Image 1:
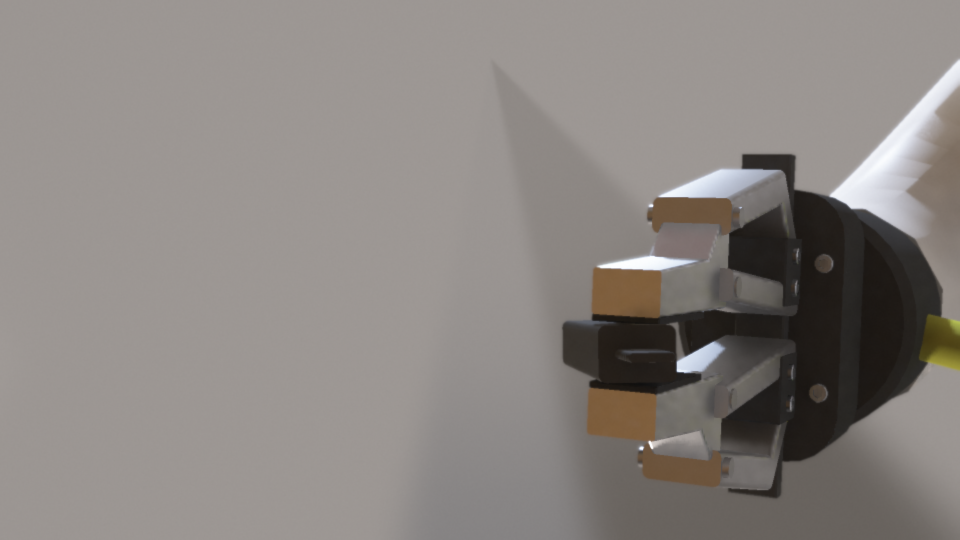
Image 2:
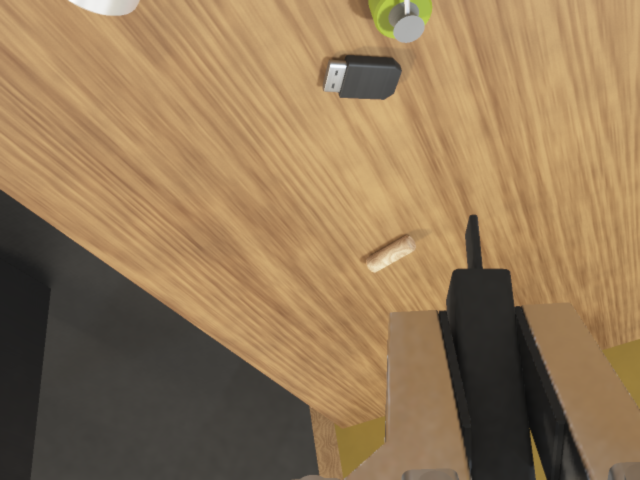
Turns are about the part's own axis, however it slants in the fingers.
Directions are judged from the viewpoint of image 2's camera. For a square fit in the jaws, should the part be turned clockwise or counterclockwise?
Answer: Counterclockwise

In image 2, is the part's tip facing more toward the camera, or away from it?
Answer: Away

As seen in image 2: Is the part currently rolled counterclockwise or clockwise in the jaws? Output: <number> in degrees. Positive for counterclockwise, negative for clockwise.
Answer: -2.8

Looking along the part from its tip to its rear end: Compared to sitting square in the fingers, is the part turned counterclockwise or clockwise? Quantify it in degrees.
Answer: 2.8 deg counterclockwise

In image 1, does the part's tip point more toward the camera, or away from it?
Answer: Toward
